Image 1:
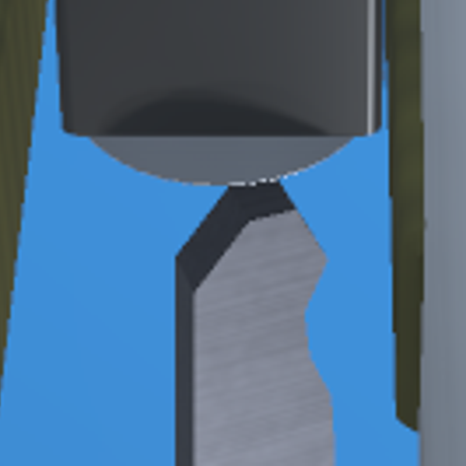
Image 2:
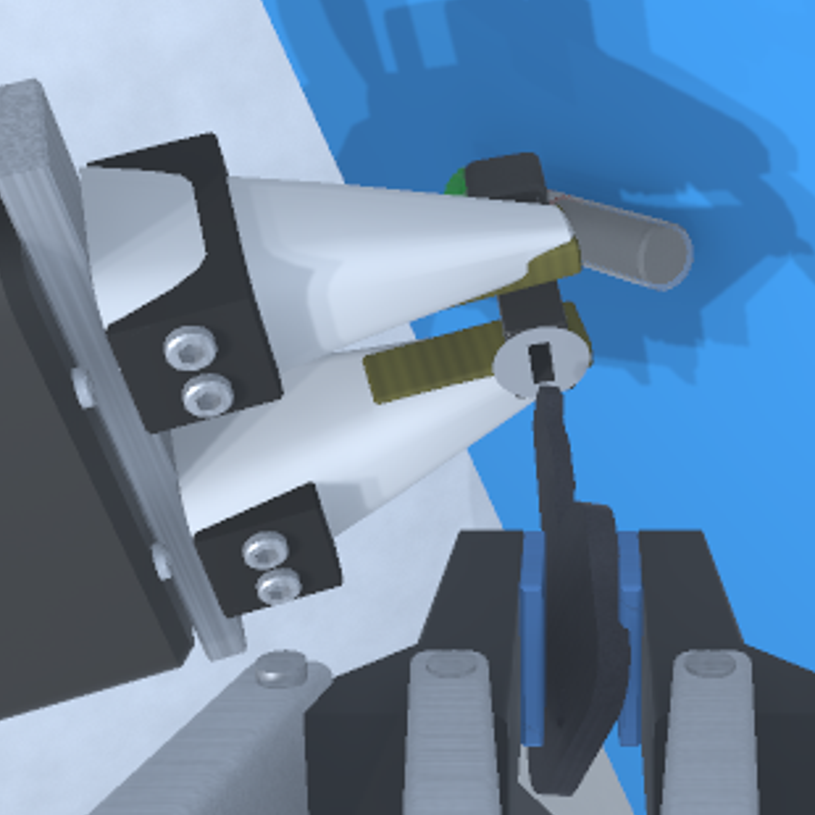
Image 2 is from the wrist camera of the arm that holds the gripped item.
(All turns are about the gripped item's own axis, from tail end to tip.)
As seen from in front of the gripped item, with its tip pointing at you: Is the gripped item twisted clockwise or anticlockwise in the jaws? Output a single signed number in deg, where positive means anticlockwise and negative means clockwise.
+16.9
